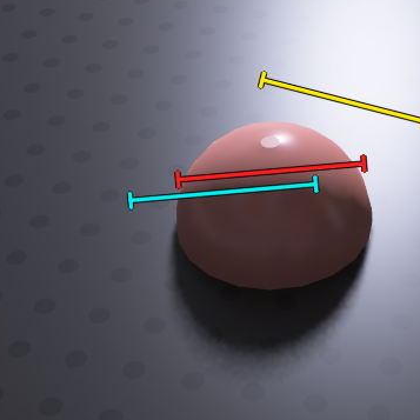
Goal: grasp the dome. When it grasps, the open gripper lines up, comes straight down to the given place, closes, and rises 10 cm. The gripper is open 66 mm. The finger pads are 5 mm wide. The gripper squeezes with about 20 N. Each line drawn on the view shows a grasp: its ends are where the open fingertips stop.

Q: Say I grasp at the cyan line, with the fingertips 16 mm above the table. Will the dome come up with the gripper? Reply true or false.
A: false
